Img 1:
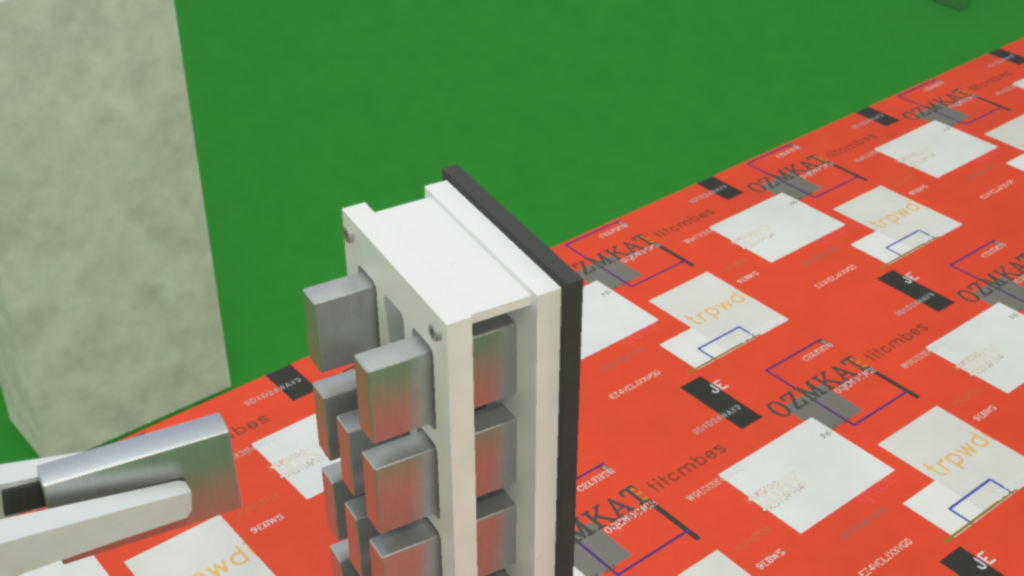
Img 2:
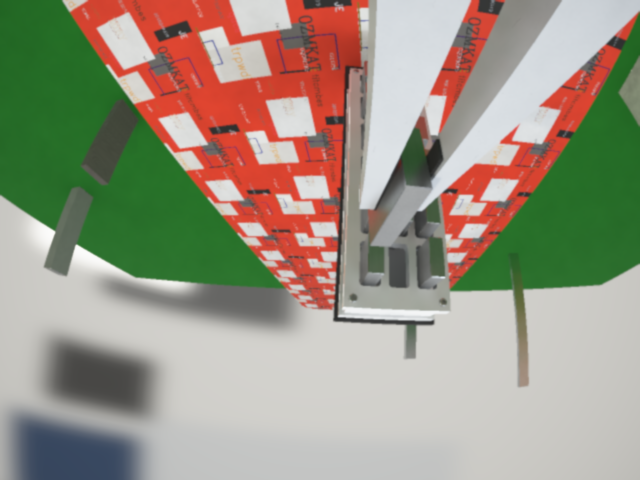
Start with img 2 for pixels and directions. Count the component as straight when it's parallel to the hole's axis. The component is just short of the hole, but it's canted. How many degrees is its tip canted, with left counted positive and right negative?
+3°

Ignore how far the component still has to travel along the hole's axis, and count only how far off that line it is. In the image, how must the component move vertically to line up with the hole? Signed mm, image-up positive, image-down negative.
-0.7 mm

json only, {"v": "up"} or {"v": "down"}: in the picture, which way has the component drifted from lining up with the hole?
{"v": "up"}

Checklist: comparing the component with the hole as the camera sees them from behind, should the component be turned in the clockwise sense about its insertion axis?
Yes

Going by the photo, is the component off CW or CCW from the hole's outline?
It's off 3° CCW.

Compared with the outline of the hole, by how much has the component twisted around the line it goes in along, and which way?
Anticlockwise, 3°.

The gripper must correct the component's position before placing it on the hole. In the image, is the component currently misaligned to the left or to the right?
To the left

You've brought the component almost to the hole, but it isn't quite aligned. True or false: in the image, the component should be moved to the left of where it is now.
False

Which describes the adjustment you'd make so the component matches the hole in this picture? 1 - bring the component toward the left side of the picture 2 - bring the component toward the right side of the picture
2
